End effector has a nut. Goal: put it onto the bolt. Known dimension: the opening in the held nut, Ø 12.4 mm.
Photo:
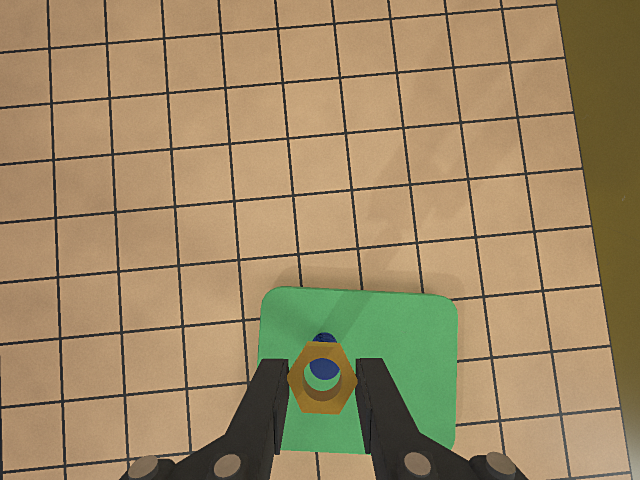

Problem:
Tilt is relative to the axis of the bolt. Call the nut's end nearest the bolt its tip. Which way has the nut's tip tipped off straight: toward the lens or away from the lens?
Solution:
Away from the lens, by 6°.
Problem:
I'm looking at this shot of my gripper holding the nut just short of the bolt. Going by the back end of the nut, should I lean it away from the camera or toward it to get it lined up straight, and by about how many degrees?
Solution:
Away from the camera, 6°
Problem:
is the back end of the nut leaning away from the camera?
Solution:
no
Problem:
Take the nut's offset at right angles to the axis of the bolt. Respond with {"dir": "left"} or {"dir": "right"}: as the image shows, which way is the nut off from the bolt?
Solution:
{"dir": "left"}
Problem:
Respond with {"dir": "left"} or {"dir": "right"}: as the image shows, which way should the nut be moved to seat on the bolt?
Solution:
{"dir": "right"}
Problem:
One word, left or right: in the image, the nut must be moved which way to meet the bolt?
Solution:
right
